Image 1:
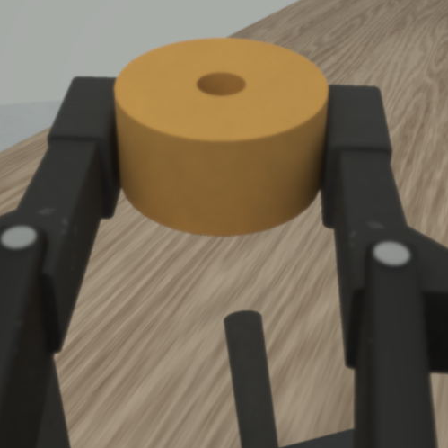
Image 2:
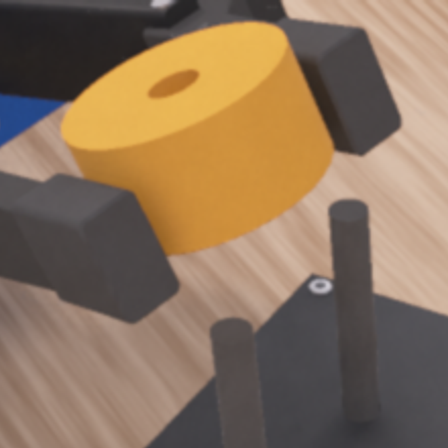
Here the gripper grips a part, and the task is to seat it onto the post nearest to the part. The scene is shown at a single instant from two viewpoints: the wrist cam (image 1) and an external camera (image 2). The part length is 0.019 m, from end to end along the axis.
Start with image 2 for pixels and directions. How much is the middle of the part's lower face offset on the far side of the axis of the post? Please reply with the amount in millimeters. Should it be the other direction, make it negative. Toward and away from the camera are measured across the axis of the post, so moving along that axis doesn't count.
-0.9
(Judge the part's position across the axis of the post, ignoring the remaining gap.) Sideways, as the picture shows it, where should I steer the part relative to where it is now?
Further left
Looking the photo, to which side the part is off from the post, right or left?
Right
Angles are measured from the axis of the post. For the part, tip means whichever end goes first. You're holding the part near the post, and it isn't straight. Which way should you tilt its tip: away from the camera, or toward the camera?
away
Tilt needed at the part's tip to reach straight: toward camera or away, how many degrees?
Away, 10.0°
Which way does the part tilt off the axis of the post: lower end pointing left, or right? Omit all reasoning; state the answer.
Right
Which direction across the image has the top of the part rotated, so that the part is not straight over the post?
Left
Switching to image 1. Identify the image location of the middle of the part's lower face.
(220, 174)
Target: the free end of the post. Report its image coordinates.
(242, 318)
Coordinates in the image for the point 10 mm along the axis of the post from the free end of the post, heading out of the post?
(235, 268)
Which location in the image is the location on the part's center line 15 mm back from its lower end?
(221, 102)
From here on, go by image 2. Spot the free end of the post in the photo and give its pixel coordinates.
(231, 330)
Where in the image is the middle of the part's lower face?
(224, 191)
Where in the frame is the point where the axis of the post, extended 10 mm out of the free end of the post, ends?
(225, 280)
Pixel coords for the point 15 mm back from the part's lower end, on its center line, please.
(183, 105)
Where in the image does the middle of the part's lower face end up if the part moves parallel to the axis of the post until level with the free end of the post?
(240, 333)
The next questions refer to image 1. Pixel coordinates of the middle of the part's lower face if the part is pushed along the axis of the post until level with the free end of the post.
(239, 315)
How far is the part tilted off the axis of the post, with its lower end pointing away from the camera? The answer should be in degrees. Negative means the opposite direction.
+19.3
